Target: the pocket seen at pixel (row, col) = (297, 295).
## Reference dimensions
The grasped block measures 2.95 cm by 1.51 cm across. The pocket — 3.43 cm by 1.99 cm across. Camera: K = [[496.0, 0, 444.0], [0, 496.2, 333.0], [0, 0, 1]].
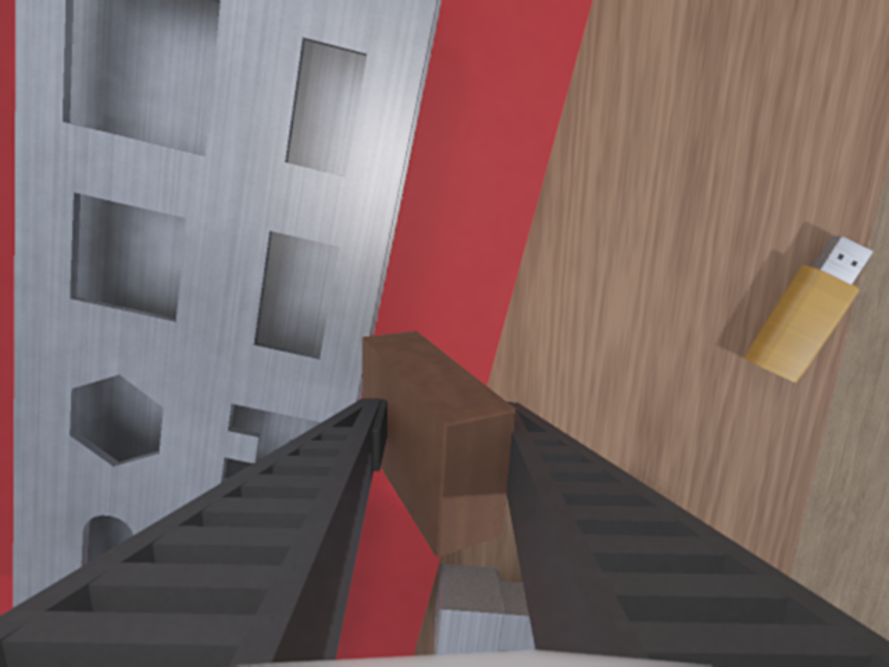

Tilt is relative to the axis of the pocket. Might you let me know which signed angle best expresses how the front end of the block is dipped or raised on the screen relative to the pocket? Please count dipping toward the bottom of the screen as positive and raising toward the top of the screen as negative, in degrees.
-5°
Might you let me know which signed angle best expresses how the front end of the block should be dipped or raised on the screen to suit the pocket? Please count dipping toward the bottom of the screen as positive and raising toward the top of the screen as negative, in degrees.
+5°
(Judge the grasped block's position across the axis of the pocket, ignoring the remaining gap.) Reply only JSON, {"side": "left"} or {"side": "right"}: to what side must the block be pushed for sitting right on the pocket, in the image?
{"side": "left"}
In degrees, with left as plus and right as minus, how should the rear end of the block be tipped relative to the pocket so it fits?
+26°
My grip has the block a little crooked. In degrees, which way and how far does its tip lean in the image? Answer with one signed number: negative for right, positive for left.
26°
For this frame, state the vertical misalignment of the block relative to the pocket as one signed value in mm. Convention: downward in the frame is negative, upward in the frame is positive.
-20.8 mm
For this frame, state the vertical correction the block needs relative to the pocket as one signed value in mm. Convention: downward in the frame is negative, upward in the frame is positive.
+20.8 mm
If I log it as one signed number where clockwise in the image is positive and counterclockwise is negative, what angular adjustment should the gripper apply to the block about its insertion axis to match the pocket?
11°
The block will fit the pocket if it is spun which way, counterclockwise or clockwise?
clockwise
